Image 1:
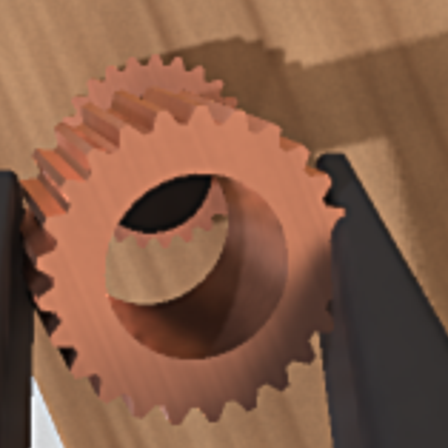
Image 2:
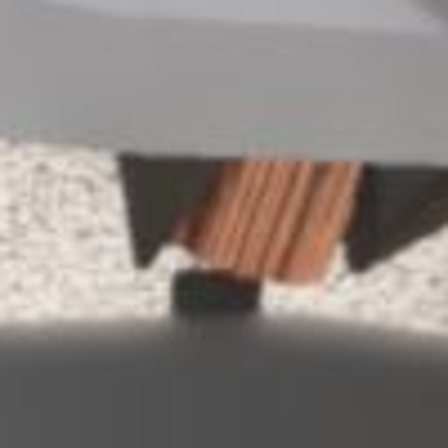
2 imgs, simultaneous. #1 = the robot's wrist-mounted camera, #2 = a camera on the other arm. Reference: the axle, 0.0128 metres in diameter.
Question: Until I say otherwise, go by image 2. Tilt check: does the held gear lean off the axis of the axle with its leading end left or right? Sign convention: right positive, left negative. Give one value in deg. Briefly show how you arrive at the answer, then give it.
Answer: Leading end at (230, 244)
10 mm back along its center line: (254, 176)
If it were straight, that would be at (236, 172)
The difference has a component of 17.7 px right
At about 7.46 px/mm, that's 17.7 / 7.46 = 2.4 mm
Its rear end leans asin(2.4 / 10) = 14° that way, so its leading end points left
Answer: -14

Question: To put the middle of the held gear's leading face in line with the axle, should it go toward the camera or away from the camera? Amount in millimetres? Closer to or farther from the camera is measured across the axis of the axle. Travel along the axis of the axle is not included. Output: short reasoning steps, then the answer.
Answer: Leading end at (230, 244), axle at (218, 277)
Gap along the axis ≈ 5.9 mm
Pushed straight on, it lands at (225, 286)
Its miss has a component of 8.5 px toward the camera
Scale that way ≈ 1.81 px/mm
Offset = 8.5 / 1.81 = 4.7 mm
Answer: 4.7 mm away

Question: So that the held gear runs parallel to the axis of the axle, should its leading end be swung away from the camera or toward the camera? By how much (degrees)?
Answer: 2° toward
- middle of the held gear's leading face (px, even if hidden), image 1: (150, 224)
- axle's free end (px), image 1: (150, 171)
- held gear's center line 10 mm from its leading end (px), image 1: (173, 244)
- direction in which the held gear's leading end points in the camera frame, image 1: [-0.27, -0.09, 0.96]
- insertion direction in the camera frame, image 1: [-0.05, 0.00, 1.00]
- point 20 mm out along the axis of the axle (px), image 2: (231, 135)
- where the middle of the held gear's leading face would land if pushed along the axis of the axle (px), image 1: (150, 218)
